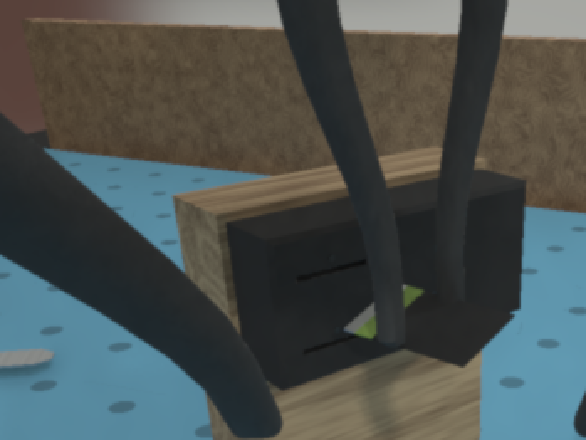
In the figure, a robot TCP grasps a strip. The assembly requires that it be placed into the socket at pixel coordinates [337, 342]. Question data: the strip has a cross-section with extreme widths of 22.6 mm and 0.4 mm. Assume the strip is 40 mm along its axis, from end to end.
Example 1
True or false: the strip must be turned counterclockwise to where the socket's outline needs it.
False
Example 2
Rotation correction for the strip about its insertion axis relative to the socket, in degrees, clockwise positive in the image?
+16
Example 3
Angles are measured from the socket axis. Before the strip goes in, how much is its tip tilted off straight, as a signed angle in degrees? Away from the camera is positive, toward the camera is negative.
-9°
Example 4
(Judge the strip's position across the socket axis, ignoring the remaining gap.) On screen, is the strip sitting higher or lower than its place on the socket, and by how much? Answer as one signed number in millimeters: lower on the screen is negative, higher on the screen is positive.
+13 mm
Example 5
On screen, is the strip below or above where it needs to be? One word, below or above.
above
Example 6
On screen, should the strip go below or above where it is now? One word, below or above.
below
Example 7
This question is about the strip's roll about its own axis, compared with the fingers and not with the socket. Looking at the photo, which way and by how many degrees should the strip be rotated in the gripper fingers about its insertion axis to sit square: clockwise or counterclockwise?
clockwise, 17°
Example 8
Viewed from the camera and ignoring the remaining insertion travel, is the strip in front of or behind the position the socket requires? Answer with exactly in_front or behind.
in_front
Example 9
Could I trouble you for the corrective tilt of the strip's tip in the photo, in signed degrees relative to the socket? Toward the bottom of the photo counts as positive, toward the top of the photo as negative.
-7°
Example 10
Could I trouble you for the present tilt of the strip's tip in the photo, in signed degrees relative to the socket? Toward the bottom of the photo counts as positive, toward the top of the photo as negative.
+7°
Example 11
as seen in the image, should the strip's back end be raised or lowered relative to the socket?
it should be lowered.
